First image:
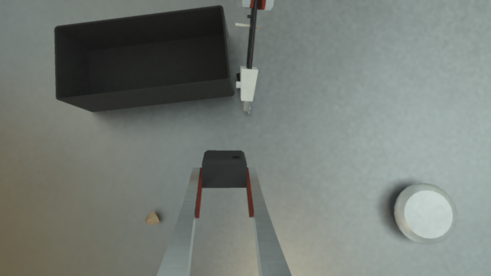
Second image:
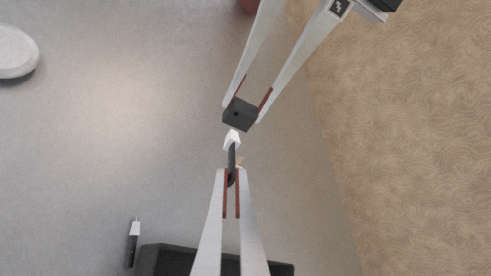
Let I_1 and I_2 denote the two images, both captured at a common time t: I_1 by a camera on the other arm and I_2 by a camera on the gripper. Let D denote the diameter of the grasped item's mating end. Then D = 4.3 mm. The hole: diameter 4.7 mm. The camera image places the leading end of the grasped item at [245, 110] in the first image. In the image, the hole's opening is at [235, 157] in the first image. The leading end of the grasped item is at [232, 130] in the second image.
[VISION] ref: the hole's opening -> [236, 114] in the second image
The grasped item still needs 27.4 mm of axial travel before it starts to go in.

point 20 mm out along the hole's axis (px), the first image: [236, 122]
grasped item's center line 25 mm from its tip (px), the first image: [249, 61]
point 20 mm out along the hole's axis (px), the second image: [235, 128]
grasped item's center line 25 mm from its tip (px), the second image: [231, 148]
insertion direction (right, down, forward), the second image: [-0.01, -0.65, 0.76]
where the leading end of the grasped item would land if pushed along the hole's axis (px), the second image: [232, 109]
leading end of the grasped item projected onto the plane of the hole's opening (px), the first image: [244, 158]
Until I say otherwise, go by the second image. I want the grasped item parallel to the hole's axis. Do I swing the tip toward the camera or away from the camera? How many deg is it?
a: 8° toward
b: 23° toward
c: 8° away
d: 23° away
a
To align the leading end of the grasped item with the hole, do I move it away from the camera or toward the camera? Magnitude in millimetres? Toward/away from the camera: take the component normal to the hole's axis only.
4.3 mm away
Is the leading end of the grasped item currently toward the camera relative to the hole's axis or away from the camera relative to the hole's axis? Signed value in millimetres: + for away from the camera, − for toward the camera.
-4.3
